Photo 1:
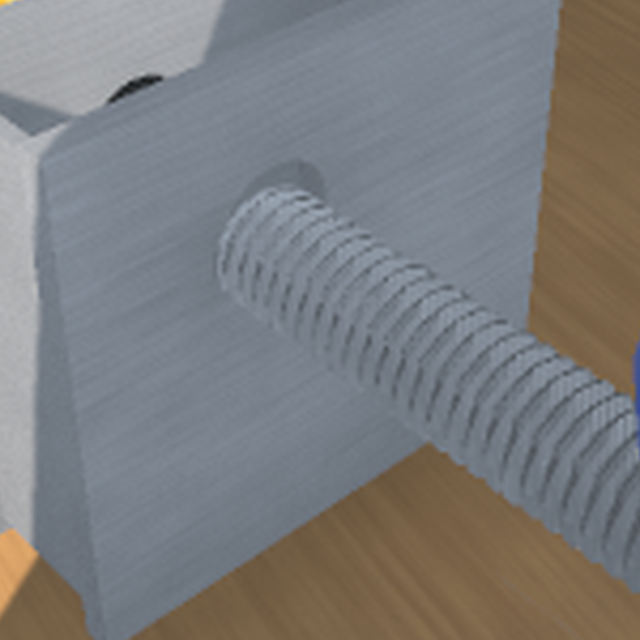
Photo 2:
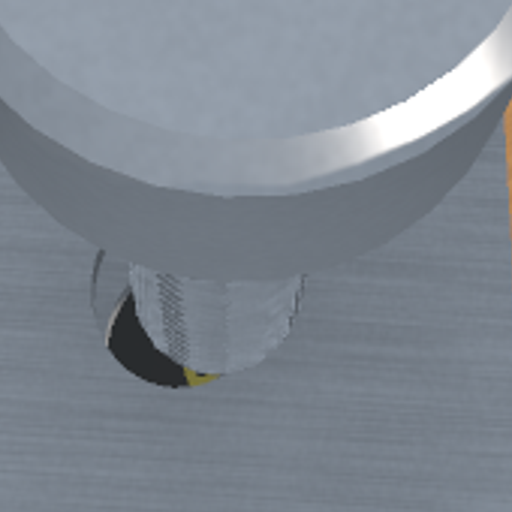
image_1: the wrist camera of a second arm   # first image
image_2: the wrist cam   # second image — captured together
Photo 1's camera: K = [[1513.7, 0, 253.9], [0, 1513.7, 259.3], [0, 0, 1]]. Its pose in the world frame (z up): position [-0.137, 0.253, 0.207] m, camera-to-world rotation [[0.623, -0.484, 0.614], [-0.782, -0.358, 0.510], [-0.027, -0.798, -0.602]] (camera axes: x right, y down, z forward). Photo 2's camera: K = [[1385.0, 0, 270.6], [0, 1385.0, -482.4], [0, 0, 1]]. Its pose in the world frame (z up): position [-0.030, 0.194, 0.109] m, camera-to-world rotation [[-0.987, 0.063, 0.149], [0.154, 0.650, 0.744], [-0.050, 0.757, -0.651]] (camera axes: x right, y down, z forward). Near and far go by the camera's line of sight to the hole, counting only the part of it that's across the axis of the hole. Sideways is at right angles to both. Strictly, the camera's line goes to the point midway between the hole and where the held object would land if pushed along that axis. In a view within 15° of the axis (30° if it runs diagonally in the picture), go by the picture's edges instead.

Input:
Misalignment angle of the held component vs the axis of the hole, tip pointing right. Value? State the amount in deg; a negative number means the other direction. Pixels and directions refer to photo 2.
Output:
0
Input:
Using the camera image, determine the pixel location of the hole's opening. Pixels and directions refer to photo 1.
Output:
x=275, y=222
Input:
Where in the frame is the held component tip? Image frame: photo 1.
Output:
x=262, y=240
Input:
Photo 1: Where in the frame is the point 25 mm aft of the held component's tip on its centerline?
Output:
x=377, y=318
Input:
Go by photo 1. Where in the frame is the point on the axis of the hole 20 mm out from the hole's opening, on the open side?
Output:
x=365, y=282
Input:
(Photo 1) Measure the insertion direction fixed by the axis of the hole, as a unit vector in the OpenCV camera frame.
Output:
[-0.64, -0.45, 0.62]
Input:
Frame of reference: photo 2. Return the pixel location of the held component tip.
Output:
x=218, y=278
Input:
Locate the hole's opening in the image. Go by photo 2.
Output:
x=181, y=282
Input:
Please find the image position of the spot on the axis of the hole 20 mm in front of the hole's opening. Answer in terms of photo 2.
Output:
x=180, y=239
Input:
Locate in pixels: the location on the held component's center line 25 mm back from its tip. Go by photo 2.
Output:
x=222, y=221
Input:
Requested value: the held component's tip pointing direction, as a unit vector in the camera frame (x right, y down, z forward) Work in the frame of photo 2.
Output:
[-0.04, 0.65, 0.76]
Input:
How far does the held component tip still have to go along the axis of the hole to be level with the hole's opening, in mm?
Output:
1.9 mm
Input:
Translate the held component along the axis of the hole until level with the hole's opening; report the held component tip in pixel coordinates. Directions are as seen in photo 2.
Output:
x=218, y=282
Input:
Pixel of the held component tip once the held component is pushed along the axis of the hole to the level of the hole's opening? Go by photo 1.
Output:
x=254, y=235
